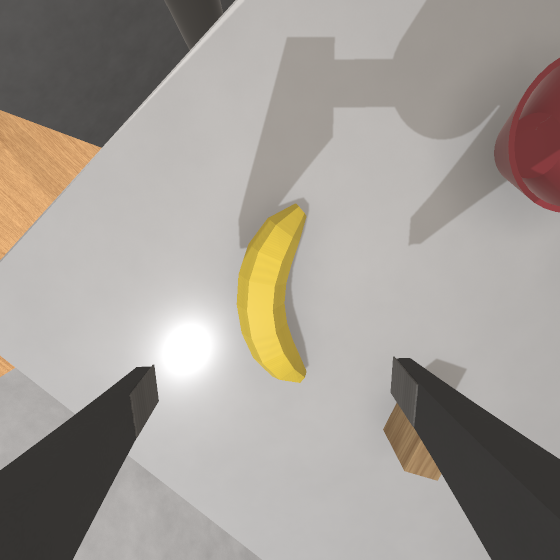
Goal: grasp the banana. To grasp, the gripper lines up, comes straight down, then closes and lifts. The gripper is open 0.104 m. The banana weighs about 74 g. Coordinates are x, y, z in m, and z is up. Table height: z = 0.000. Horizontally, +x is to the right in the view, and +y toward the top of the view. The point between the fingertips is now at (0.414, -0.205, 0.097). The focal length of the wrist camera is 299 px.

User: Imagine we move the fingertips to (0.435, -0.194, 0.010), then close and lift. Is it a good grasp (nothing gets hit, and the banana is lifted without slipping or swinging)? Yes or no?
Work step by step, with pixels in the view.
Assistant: Open fingertips: (230, 300) and (374, 296)
Their height above the table: 0.010 m
Way in: clear.
The fingers overlap it by 0.019 m from their tips.
Width at the pads: 0.034 m
Once gripped, the pads press on it head-on.
Weight: about 74 g
Center of mass: (270, 303), 0.007 m horizontally from the middle of where it's gripped
The pads can hold that.
Answer: Yes

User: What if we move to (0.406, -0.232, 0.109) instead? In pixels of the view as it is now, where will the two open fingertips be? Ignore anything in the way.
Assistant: (133, 457) and (379, 447)

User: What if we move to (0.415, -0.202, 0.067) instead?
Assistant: (178, 346) and (371, 340)

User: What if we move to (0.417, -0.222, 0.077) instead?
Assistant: (181, 390) and (379, 383)

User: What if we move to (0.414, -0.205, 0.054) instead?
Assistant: (184, 341) and (362, 335)

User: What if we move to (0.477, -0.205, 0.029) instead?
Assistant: (289, 323) and (443, 319)

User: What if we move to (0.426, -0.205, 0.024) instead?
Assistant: (214, 322) and (366, 317)

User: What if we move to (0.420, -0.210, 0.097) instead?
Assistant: (171, 391) and (403, 383)

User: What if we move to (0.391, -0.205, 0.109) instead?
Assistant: (88, 400) and (347, 390)
